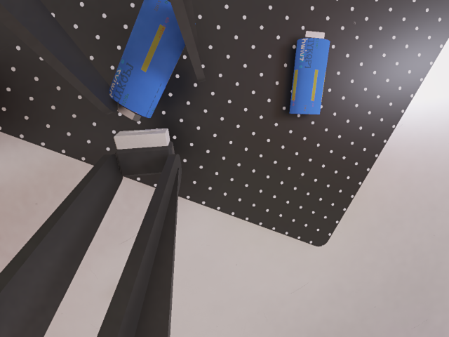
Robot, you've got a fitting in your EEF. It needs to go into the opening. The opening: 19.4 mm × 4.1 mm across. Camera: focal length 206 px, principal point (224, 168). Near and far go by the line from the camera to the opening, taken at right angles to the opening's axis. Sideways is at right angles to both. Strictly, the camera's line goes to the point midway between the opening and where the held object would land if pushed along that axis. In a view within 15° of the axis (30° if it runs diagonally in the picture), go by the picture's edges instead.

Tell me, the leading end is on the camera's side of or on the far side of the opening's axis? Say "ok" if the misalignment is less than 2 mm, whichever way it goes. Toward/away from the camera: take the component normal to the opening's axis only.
far side
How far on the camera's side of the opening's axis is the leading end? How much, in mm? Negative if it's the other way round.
-10.9
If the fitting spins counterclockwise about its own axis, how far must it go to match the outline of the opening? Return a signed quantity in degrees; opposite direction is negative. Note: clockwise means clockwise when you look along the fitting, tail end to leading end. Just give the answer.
11
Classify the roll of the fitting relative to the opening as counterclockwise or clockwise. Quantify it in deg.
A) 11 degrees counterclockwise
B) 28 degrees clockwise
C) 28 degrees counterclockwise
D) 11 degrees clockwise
D
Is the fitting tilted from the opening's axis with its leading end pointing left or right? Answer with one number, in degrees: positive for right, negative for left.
-32
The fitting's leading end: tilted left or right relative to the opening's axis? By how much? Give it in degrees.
left, 32 degrees
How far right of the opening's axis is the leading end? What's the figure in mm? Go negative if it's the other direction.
-6.3
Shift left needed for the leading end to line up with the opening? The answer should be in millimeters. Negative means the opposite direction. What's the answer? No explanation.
-6.3
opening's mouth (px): (142, 132)
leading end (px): (125, 115)
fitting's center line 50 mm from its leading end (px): (164, 26)
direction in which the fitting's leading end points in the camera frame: [-0.52, 0.80, 0.30]
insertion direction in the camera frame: [0.03, 0.89, 0.45]
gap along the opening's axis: 7.9 mm
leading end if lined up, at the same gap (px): (138, 117)
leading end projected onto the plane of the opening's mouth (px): (129, 129)
